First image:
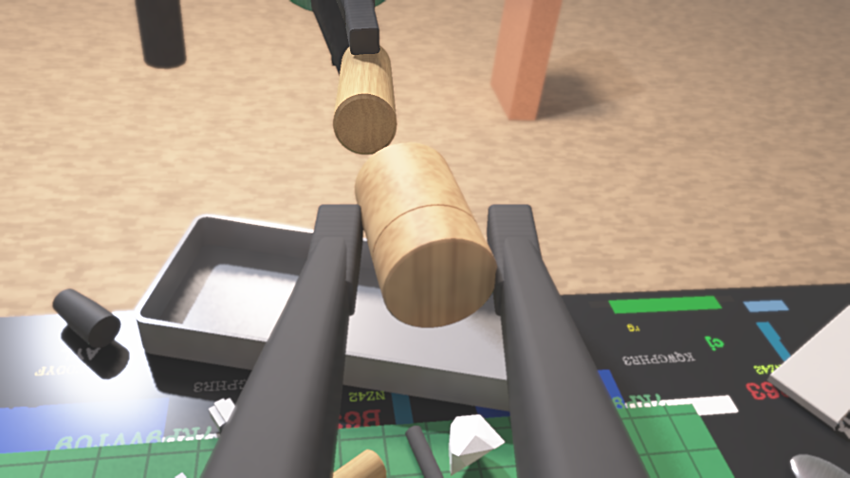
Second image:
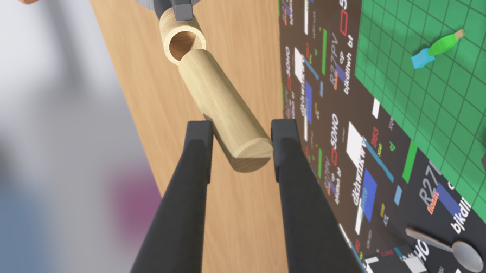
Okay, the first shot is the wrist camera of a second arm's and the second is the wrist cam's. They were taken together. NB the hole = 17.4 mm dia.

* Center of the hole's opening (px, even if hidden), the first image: (403, 184)
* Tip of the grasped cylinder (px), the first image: (365, 126)
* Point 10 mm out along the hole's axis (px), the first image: (394, 161)
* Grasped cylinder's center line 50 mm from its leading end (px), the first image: (366, 75)
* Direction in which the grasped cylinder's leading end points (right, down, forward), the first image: [0.07, 0.48, -0.87]
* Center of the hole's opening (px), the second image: (185, 46)
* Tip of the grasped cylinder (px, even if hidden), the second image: (195, 64)
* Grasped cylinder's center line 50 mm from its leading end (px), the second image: (239, 134)
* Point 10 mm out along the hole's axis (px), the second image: (188, 54)
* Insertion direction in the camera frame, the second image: [-0.24, -0.56, 0.79]
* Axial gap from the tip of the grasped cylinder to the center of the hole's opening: 31.0 mm
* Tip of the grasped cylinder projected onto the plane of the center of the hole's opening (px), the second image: (187, 40)
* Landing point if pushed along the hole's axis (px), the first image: (387, 191)
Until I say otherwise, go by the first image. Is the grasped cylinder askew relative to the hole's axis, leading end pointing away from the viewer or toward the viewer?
Toward
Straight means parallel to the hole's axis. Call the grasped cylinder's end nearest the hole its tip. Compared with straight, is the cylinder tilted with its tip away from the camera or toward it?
It's tilted with its tip toward the camera.
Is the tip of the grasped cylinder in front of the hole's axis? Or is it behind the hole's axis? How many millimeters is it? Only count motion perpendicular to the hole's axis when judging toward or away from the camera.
Behind, 0.3 mm
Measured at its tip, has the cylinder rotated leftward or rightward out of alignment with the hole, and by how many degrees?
Leftward, 6.4°
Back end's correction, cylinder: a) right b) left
b
